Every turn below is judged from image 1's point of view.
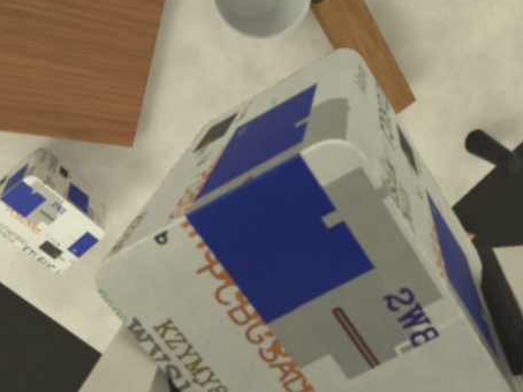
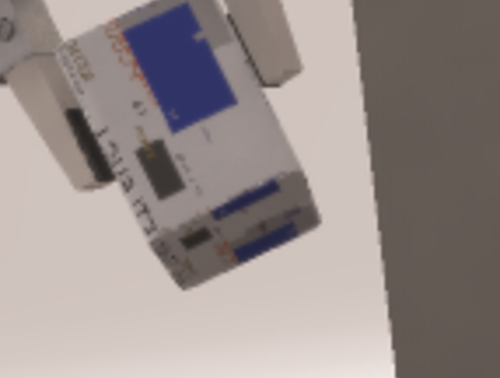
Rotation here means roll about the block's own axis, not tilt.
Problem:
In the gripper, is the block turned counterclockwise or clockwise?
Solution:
Counterclockwise
